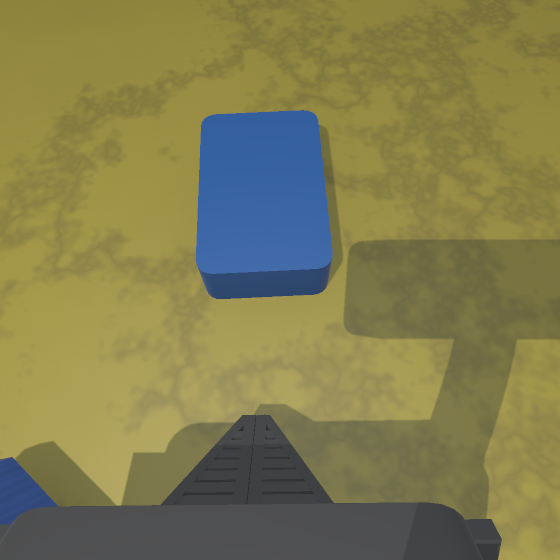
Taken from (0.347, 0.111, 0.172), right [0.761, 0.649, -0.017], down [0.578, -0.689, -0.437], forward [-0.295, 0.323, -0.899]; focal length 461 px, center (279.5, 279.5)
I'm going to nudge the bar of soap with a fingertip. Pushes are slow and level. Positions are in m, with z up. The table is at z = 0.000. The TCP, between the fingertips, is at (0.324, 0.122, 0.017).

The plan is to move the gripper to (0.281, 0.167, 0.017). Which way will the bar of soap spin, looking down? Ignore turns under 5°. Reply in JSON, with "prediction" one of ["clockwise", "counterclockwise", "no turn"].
{"prediction": "no turn"}

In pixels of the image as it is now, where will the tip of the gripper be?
(250, 255)

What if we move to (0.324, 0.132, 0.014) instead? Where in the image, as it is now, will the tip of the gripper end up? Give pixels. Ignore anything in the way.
(275, 401)

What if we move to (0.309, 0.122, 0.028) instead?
(218, 386)
